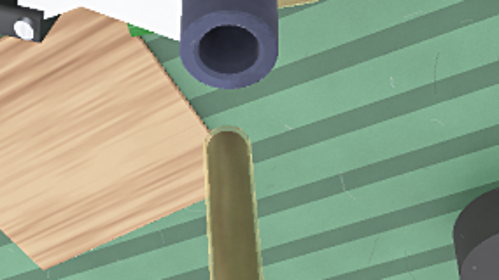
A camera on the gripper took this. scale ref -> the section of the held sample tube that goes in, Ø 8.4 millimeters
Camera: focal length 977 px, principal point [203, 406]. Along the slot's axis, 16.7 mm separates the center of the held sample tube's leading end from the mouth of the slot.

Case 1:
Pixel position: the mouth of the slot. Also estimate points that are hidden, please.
[228, 53]
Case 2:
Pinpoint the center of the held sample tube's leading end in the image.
[226, 142]
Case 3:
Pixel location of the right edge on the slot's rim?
[259, 53]
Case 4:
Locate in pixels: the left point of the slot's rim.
[197, 52]
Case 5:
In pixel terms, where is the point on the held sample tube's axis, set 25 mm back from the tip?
[234, 248]
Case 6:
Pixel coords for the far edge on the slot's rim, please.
[228, 76]
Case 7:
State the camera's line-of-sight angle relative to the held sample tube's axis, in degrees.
42°
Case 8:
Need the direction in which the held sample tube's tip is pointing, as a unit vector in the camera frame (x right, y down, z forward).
[-0.04, -0.84, 0.55]
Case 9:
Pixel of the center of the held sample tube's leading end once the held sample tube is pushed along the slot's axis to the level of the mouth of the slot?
[227, 73]
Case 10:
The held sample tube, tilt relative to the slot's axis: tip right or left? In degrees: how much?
Left, 4°
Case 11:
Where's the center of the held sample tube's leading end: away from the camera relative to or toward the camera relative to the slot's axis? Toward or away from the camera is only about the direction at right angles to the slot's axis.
Away
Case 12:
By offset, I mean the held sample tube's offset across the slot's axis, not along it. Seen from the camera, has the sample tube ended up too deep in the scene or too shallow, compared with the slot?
Too deep
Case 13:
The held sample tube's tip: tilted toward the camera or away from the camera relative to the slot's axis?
Away
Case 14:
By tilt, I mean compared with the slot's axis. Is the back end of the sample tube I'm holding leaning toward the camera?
Yes.
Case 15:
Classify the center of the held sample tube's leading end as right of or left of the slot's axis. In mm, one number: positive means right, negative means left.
-0.1
